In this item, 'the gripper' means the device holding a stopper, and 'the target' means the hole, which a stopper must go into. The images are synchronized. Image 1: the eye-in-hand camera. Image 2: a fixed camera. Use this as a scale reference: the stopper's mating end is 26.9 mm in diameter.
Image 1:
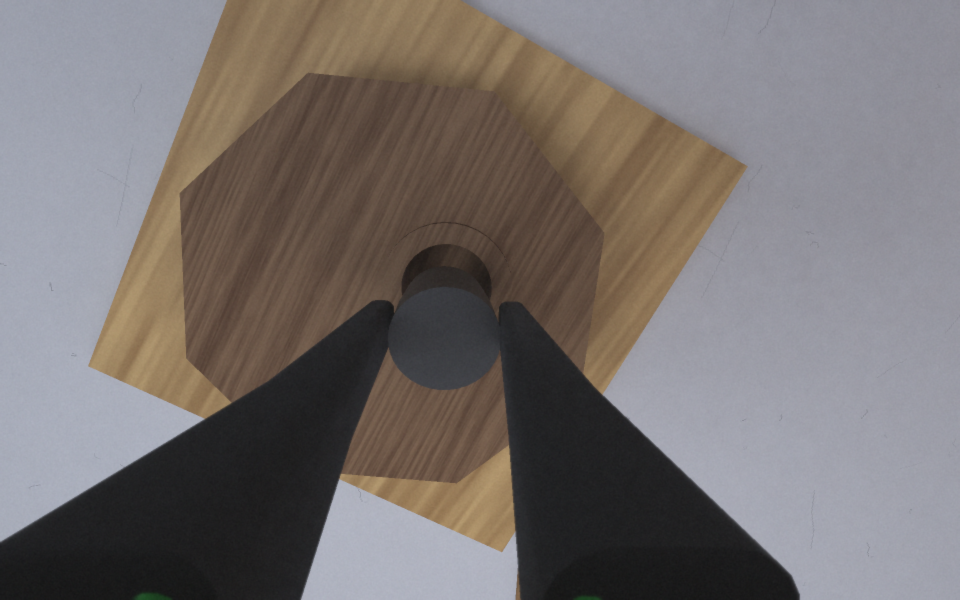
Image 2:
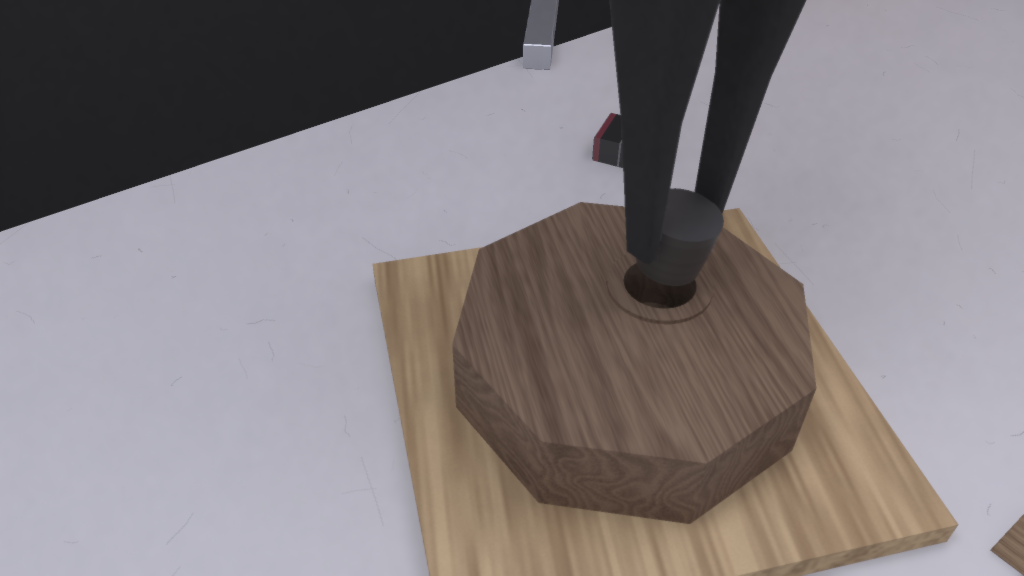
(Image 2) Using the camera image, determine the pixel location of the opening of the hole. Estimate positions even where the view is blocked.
[659, 283]
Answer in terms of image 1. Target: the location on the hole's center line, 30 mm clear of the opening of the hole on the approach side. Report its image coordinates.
[440, 318]
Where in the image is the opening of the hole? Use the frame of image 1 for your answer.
[446, 288]
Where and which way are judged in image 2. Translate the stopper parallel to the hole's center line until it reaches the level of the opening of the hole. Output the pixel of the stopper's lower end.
[663, 285]
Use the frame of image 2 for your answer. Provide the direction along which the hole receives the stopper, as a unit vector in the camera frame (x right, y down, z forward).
[0.00, 0.72, 0.69]
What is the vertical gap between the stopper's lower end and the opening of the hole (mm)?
11.4 mm
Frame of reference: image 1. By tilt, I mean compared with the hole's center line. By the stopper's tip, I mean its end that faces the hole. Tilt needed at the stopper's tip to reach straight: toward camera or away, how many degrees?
Away, 4°
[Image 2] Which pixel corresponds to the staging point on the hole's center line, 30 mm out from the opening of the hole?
[670, 221]
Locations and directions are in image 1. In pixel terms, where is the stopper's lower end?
[444, 305]
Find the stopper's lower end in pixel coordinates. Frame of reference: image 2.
[667, 263]
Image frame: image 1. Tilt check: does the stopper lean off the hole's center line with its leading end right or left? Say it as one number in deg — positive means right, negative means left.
-4
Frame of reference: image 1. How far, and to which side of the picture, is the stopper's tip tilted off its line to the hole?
4° to the left
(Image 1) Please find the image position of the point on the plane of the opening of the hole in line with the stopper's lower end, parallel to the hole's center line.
[446, 294]
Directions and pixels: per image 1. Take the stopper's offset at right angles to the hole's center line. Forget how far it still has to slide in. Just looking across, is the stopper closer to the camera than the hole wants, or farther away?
farther away
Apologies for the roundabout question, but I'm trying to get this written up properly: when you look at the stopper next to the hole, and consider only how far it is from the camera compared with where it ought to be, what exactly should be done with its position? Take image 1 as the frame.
Move it closer to the camera
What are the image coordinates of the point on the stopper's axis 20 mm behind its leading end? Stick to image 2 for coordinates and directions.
[680, 222]
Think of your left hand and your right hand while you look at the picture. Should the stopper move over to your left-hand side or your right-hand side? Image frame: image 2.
It should move over to the left-hand side.
